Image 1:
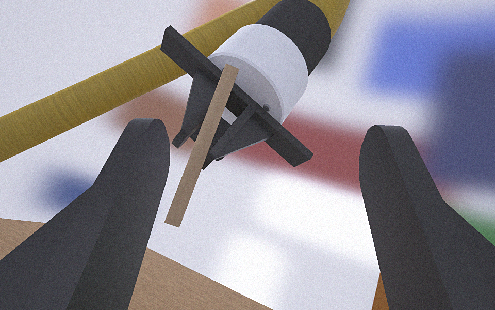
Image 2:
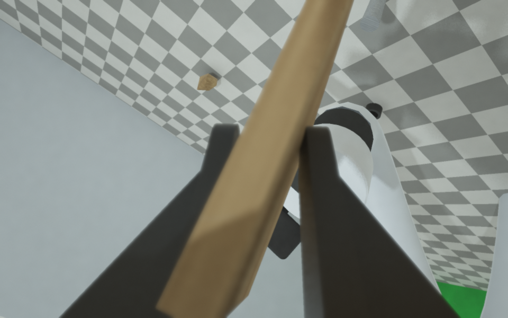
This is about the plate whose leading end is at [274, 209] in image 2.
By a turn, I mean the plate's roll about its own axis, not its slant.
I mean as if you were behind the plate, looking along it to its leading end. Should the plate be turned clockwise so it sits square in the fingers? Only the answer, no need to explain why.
No
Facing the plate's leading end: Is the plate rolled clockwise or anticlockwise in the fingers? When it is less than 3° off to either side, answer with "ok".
Anticlockwise
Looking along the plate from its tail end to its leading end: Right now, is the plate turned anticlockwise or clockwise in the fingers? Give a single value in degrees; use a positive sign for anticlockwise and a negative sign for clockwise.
-20
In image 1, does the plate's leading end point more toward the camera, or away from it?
Toward
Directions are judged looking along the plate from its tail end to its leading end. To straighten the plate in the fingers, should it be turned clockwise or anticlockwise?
Anticlockwise
